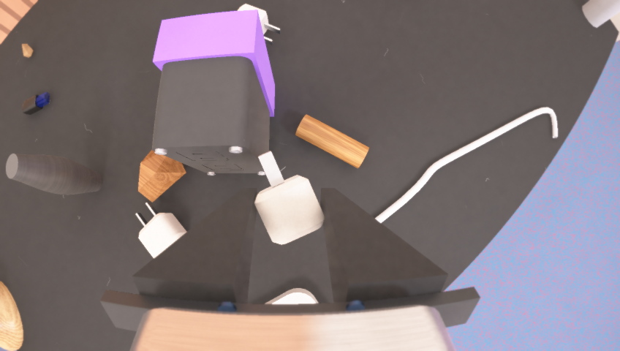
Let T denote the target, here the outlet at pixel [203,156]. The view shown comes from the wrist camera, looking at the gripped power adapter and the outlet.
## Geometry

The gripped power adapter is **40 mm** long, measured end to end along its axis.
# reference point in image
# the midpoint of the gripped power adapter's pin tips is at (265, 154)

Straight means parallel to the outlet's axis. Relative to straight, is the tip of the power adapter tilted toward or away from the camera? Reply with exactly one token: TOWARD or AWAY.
TOWARD
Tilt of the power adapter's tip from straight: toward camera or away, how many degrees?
Toward, 5°
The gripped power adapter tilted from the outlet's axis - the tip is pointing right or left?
Left
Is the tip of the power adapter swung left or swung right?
It's swung left.
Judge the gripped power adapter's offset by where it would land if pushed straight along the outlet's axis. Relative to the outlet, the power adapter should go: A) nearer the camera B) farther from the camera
B
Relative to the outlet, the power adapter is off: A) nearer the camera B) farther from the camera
A
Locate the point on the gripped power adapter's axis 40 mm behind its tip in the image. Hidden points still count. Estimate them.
(299, 230)
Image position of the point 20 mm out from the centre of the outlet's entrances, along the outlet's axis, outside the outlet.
(202, 193)
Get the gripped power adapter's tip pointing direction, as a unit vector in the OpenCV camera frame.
[-0.40, -0.91, -0.07]
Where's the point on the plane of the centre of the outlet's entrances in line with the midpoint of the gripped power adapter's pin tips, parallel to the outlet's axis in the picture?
(265, 149)
